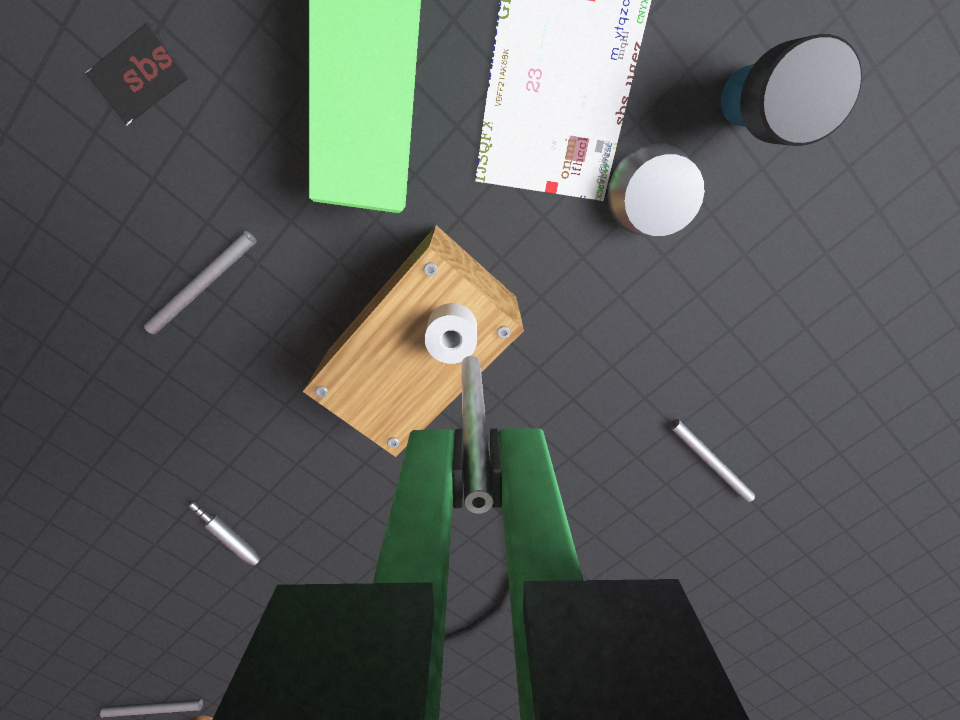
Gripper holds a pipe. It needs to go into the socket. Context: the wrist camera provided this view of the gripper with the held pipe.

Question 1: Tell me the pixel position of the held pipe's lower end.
[470, 364]
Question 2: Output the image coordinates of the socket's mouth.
[451, 340]
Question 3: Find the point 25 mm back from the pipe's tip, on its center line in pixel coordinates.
[473, 402]
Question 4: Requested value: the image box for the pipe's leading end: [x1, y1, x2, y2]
[461, 355, 480, 372]
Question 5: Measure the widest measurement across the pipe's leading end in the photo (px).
19 px
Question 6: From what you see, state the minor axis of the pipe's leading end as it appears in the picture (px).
17 px
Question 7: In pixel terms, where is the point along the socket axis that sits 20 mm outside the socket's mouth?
[448, 364]
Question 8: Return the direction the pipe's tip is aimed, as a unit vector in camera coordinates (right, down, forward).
[-0.04, -0.42, 0.91]
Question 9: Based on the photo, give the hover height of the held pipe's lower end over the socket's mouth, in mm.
20.1 mm
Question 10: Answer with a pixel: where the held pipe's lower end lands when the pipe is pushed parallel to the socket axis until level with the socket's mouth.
[471, 339]
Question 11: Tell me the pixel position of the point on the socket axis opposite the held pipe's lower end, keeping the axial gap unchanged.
[448, 364]
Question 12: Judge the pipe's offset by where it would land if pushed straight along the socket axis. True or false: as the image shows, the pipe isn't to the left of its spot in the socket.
True
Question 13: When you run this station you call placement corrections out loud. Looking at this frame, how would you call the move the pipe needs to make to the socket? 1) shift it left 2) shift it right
1
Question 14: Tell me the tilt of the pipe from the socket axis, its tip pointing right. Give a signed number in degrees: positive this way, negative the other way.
-2
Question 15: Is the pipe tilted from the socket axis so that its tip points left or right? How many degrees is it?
Left, 2 degrees
